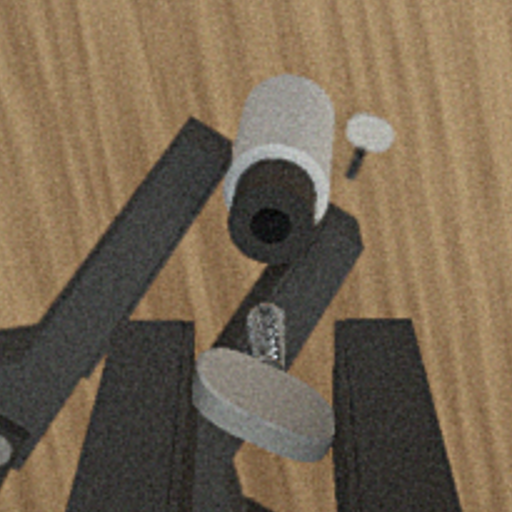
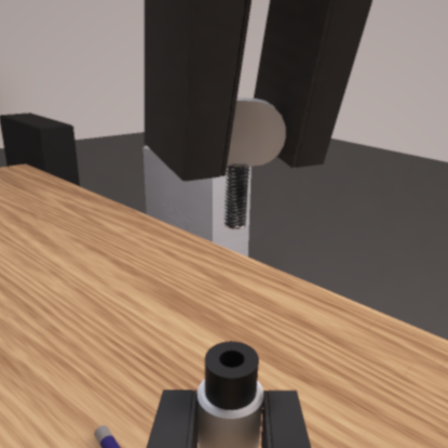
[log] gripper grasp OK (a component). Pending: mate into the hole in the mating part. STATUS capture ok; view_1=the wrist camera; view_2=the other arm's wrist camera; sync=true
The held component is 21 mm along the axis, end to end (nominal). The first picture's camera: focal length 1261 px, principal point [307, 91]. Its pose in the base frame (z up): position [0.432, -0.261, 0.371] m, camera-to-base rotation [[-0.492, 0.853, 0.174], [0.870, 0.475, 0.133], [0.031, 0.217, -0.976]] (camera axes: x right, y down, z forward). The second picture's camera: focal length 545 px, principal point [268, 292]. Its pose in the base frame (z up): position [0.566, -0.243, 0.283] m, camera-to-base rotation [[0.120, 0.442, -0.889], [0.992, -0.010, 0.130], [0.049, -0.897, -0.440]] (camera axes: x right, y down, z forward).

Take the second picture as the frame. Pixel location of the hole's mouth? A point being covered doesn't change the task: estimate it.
[231, 358]

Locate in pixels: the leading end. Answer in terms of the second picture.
[234, 225]

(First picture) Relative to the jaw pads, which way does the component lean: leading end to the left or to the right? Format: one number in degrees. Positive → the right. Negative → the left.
1

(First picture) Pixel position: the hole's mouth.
[270, 225]

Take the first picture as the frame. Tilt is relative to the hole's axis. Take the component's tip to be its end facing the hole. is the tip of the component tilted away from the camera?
yes

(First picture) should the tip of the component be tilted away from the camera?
no

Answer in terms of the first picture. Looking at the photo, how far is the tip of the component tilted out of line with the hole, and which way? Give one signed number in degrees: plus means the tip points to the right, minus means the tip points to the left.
-3°

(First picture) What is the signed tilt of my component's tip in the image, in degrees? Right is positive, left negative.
-3°

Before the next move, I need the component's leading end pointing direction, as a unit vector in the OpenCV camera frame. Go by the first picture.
[-0.01, -0.29, 0.96]

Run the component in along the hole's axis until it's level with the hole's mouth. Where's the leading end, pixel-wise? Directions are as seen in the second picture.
[230, 346]

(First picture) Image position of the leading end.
[266, 320]

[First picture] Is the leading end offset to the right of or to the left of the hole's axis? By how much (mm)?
1 mm right

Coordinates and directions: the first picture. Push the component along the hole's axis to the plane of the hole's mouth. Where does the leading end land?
[284, 202]

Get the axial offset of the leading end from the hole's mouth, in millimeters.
28

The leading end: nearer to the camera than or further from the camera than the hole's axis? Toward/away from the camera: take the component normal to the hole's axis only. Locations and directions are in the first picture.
Nearer

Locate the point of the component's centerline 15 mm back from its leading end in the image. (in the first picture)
[263, 397]

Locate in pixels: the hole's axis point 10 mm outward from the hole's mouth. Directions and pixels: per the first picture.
[263, 264]

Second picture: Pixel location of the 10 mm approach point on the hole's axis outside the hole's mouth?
[233, 318]

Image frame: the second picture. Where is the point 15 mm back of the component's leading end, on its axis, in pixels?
[239, 138]
